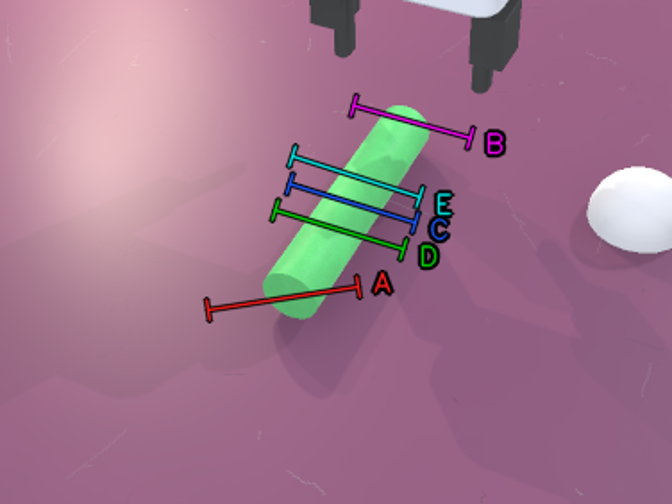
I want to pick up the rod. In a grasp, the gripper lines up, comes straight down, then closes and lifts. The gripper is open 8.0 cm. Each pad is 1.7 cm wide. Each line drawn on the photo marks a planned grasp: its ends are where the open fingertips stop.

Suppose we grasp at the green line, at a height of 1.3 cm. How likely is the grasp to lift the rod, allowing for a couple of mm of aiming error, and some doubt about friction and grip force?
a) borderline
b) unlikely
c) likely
c
